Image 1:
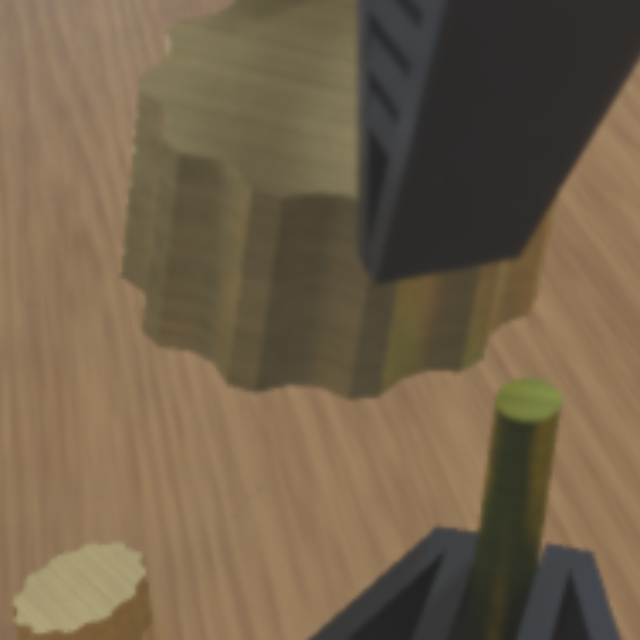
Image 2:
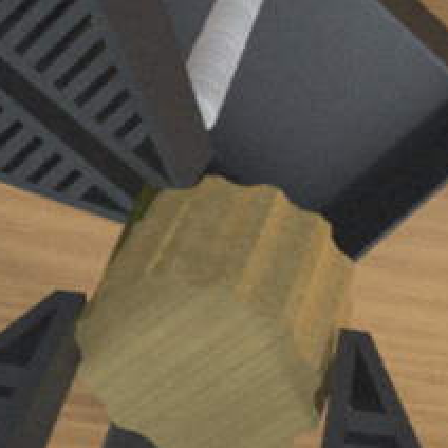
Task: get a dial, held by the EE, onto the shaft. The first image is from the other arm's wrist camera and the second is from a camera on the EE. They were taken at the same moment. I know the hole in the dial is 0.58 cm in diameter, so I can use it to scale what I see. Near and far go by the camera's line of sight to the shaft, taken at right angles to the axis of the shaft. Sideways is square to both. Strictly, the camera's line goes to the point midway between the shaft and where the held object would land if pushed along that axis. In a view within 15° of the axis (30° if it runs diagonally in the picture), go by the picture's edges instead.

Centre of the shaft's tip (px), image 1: [528, 398]
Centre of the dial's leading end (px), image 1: [343, 253]
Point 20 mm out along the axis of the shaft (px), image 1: [558, 178]
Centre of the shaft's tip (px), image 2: [119, 276]
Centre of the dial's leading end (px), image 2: [243, 268]
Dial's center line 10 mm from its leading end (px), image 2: [218, 325]
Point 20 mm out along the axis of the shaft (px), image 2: [67, 397]
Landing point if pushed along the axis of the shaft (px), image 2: [249, 249]
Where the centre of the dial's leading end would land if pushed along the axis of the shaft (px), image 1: [339, 290]
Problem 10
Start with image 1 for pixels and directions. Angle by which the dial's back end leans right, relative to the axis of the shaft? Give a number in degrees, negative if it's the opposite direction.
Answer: 2.7
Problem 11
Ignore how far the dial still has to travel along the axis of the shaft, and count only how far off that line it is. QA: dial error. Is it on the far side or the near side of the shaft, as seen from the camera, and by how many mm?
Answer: Far side, 14.9 mm
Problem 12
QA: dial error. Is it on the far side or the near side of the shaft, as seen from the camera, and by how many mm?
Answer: Far side, 14.9 mm
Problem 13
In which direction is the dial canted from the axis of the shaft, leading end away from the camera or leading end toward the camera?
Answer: Away
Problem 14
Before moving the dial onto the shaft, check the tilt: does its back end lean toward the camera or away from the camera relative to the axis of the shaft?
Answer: Toward
